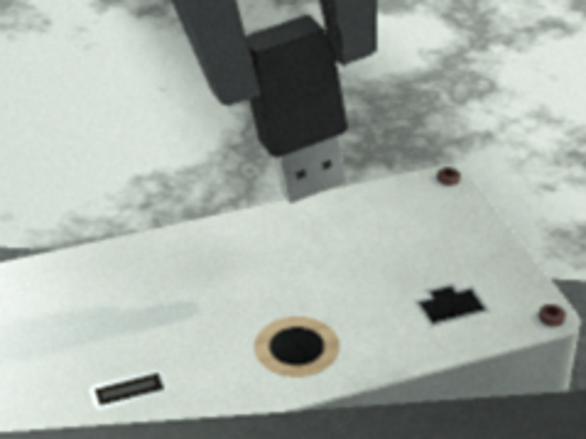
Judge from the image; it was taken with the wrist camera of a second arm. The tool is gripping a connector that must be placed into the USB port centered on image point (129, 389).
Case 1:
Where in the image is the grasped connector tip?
(314, 188)
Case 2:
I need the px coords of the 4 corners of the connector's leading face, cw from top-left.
(281, 193), (338, 172), (347, 183), (289, 205)
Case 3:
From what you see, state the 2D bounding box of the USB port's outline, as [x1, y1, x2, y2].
[93, 372, 165, 407]
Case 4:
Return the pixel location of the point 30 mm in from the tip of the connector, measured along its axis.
(286, 51)
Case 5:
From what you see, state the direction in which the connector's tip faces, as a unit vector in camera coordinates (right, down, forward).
[0.15, 0.81, 0.57]
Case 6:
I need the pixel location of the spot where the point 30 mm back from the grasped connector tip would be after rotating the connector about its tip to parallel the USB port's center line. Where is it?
(315, 53)
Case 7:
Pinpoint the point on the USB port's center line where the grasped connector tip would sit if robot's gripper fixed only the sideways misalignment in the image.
(118, 291)
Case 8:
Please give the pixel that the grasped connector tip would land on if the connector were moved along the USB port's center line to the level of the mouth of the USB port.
(313, 283)
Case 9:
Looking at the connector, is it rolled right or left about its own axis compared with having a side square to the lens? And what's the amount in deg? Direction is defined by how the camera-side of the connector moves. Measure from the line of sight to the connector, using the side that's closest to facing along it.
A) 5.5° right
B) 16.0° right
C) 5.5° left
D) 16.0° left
B
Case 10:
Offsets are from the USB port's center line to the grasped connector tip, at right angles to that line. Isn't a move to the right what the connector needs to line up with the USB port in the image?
No
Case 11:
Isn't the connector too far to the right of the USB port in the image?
Yes
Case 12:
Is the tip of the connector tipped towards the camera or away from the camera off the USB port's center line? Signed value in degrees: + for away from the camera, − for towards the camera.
-3.6
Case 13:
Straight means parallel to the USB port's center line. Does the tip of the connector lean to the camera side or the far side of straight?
It leans to the camera side, by 3.6°.
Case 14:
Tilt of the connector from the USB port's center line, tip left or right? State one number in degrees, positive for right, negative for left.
9.7
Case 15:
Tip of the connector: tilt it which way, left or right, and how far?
9.7° to the left
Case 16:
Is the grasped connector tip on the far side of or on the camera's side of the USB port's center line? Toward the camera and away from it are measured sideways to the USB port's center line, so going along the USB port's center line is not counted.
Far side
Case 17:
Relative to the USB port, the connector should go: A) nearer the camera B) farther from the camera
A
